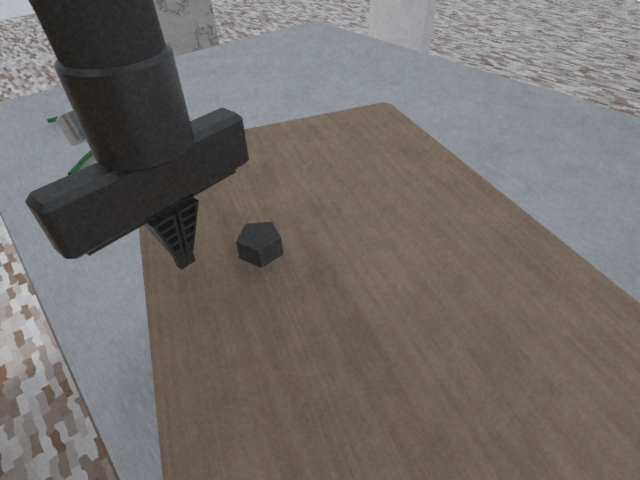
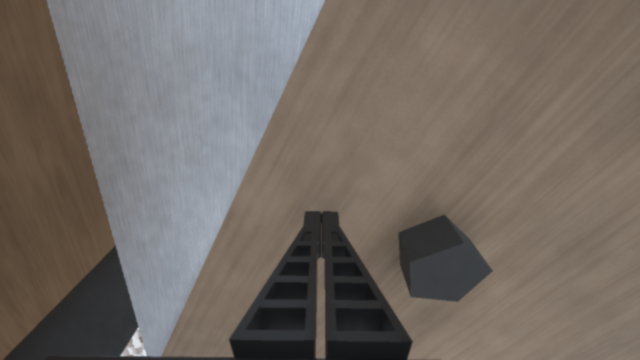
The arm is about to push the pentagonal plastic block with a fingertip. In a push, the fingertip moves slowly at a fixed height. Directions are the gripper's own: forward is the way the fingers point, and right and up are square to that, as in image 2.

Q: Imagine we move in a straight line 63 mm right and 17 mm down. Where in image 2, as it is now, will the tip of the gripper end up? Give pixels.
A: [448, 247]

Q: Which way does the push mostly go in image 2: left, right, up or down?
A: right

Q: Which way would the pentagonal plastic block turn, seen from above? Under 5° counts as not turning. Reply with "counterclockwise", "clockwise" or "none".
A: clockwise
